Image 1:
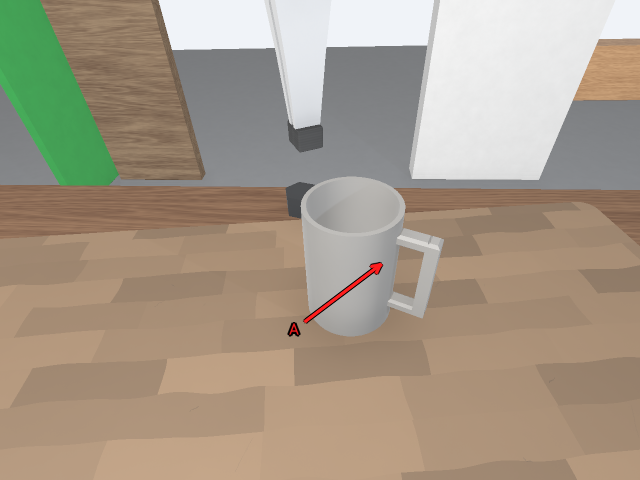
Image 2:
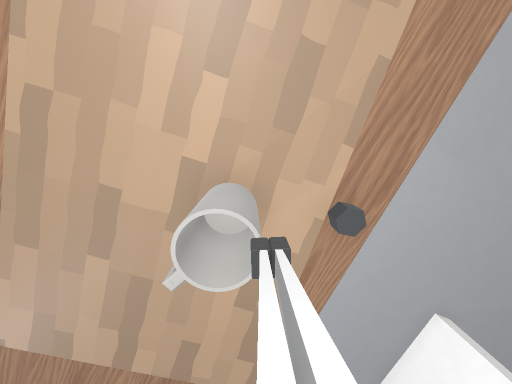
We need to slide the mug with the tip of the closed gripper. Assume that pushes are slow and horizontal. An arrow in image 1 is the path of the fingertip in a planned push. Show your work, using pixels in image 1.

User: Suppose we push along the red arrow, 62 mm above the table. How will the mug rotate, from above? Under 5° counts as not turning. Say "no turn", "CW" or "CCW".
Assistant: Center of mass: (358, 266)
Path: (305, 321) to (380, 264)
Looking along the push, its line passes 21 mm right of the center of mass.
Pushing on the right turns it counterclockwise.
Answer: CCW
